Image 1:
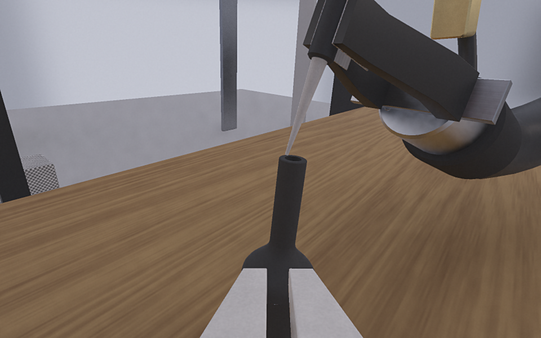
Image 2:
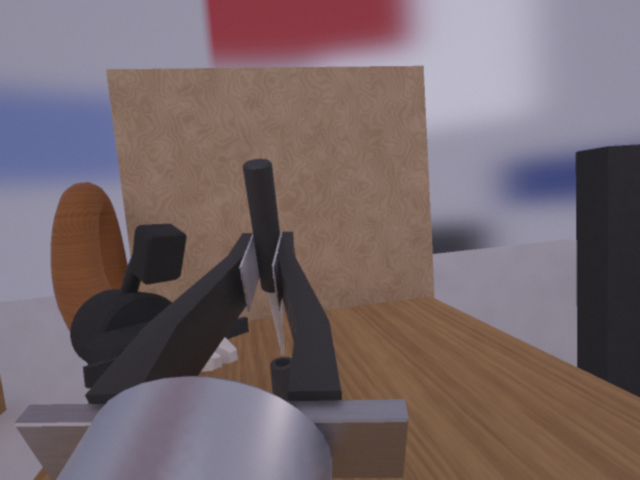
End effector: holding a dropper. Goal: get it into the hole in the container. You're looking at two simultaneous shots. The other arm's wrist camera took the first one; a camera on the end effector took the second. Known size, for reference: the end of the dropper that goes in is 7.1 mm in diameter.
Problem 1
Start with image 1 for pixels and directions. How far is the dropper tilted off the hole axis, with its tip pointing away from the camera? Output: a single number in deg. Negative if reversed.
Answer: -13
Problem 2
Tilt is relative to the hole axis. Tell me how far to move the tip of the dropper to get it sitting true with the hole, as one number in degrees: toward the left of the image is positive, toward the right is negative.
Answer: -12°
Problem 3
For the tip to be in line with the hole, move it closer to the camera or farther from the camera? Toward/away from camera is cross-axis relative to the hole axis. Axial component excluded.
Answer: Farther
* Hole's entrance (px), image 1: (293, 158)
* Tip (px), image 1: (286, 155)
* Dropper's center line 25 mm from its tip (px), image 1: (305, 101)
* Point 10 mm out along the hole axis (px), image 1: (295, 137)
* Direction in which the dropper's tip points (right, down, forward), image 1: [-0.33, 0.94, 0.11]
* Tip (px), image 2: (282, 354)
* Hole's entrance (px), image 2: (282, 362)
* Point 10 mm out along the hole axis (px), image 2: (281, 344)
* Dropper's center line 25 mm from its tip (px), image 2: (277, 317)
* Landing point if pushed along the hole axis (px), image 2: (283, 358)
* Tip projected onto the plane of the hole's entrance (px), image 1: (285, 159)
